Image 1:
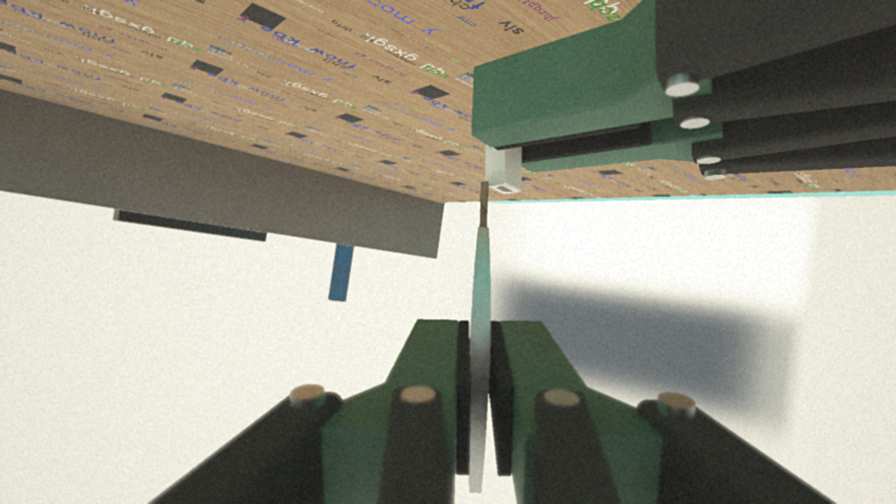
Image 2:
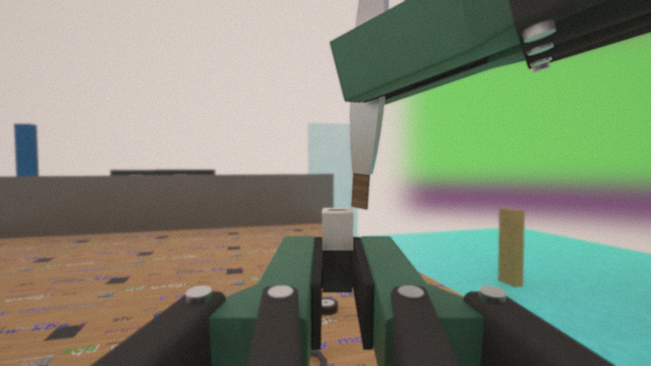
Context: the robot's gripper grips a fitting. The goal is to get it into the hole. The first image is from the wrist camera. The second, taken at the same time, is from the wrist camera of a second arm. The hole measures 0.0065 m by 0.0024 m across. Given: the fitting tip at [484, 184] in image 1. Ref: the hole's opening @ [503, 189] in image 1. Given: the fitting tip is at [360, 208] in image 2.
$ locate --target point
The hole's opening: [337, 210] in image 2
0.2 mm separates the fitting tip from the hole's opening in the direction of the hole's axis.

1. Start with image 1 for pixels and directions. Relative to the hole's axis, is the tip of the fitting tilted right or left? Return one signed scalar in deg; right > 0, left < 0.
1
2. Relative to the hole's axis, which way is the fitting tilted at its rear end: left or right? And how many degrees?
Left, 1°
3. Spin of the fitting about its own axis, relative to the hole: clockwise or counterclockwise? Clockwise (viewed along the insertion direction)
Clockwise
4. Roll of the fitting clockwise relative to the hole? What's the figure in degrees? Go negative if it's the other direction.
32
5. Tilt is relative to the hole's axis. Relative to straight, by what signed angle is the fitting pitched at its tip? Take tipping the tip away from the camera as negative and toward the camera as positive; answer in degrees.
-2°
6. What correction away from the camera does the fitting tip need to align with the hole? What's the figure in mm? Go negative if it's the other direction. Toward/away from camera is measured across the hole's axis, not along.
5.5
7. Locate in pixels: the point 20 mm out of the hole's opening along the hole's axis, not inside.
[503, 270]
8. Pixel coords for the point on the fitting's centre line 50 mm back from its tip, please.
[477, 405]
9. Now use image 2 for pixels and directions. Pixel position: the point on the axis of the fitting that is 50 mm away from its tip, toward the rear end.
[371, 36]
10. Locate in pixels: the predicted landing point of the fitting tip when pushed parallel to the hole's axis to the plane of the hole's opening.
[360, 208]
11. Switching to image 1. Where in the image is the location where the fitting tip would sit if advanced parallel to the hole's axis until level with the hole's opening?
[484, 183]
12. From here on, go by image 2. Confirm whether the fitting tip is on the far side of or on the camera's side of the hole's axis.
Far side
